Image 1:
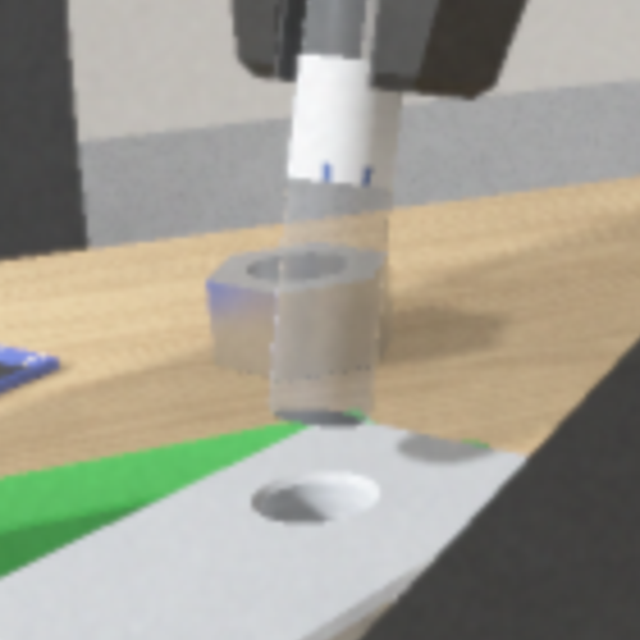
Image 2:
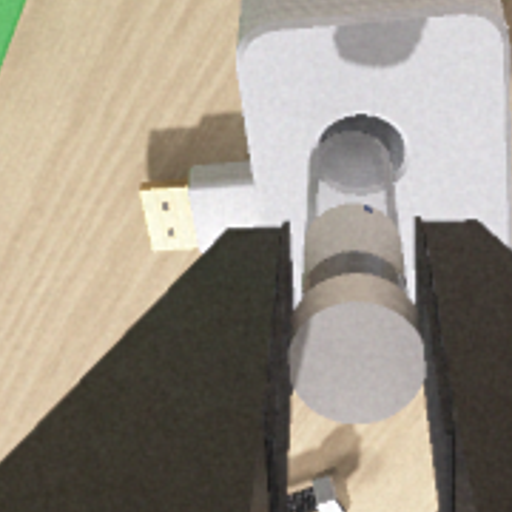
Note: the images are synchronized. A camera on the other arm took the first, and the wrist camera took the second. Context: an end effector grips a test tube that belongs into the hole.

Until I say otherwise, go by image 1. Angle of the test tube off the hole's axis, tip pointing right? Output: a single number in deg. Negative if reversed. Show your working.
Tip at [319, 417]
30 mm back along its center line: [345, 133]
If it were straight, that would be at [297, 137]
The difference has a component of 49.4 px right
At about 9.67 px/mm, that's 49.4 / 9.67 = 5.1 mm
Its rear end leans asin(5.1 / 30) = 10° that way, so its tip points left
Final answer: -10

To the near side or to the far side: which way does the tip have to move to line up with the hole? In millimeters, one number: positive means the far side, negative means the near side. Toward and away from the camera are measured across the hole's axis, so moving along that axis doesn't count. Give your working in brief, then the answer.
Image 1: tip at [319, 417], hole at [315, 497]
Image 2: tip at [350, 167], hole at [360, 154]
Let g be the gap along the axis, d the offset away from image 1's camera, and s the offset to the right in image 1
s ≈ 1.3 mm
In image 1 it looks 8.3 mm out along the axis: 0.92 g + 0.39 d = 8.3
In image 2 it looks 1.6 mm out along the axis: 0.57 g - 0.58 d - 0.58 s = 1.6
Solving: g = 7.6 mm, d = 3.4 mm
Final answer: -3.4

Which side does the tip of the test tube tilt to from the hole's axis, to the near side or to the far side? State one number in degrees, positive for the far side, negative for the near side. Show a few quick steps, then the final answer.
If it were straight, the test tube would be seen about 70° from end-on
It's seen about 80° from end-on
Its rear end leans 80 - 70 = 10° to the far side, so its tip points to the near side
Final answer: -10

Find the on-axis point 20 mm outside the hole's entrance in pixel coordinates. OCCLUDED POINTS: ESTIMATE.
[297, 314]

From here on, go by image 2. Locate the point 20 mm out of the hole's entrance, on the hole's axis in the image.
[365, 247]

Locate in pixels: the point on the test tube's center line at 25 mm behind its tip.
[352, 248]

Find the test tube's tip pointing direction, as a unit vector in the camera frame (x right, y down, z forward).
[0.02, -0.36, 0.93]

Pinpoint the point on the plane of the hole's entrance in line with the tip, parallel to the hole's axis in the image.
[348, 135]

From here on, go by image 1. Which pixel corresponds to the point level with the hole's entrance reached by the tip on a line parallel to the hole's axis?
[326, 483]

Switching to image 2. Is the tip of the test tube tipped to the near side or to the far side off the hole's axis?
far side
